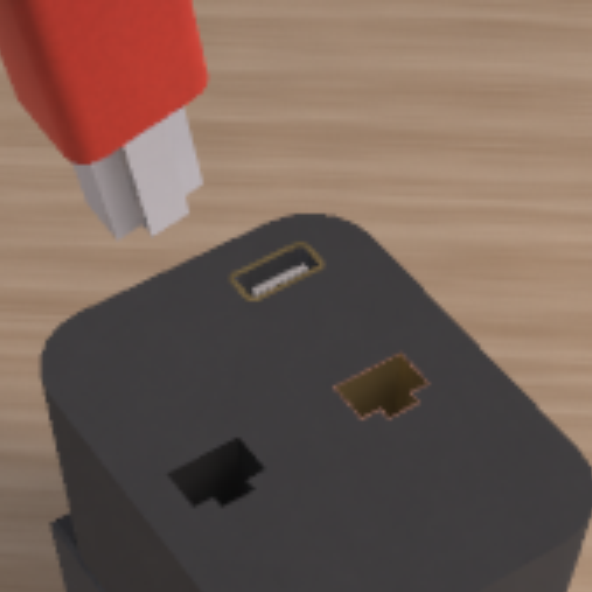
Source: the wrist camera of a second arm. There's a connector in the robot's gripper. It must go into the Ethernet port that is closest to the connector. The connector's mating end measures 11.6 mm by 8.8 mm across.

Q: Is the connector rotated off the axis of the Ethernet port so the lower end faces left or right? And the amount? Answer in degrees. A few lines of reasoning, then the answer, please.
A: Lower end at (145, 195)
20 mm back along its center line: (99, 48)
If it were straight, that would be at (127, 24)
The difference has a component of 29.0 px left
At about 10.13 px/mm, that's 29.0 / 10.13 = 2.9 mm
Its upper end leans asin(2.9 / 20) = 8° that way, so its lower end points right
Answer: Right, 8°

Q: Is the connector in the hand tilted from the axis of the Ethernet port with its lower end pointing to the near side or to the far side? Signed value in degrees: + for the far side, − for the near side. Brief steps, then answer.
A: Lower end at (145, 195)
20 mm back along its center line: (99, 48)
If it were straight, that would be at (127, 24)
The difference has a component of 18.1 px to the near side
At about 6.61 px/mm, that's 18.1 / 6.61 = 2.7 mm
Its upper end leans asin(2.7 / 20) = 8° that way, so its lower end points to the far side
Answer: 8

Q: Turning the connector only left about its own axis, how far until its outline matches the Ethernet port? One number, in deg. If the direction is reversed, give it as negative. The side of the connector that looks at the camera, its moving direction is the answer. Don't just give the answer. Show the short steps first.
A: Across its lower end, its midline runs from (102, 223) to (187, 167)
Matched to the Ethernet port, that would run from (102, 223) to (187, 167)
So it's rolled about 0°
Answer: 0
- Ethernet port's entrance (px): (216, 471)
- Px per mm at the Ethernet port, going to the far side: 5.5
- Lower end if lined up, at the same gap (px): (198, 193)
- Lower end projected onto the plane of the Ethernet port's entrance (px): (174, 473)
